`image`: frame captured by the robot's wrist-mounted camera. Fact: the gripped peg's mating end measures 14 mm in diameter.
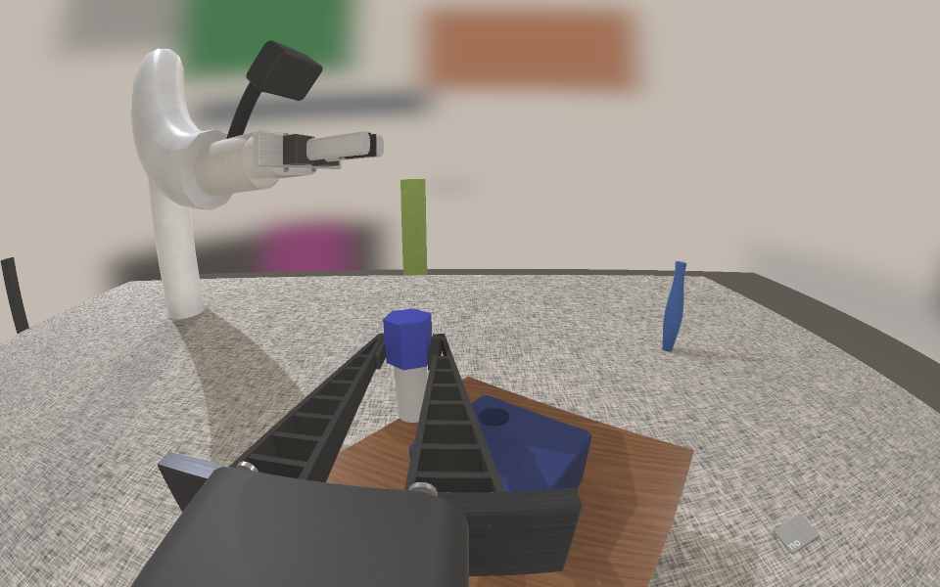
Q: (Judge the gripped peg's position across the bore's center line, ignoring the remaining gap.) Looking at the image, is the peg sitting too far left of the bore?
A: Yes
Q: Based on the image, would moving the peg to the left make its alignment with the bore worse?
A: Yes
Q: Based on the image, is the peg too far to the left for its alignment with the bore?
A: Yes
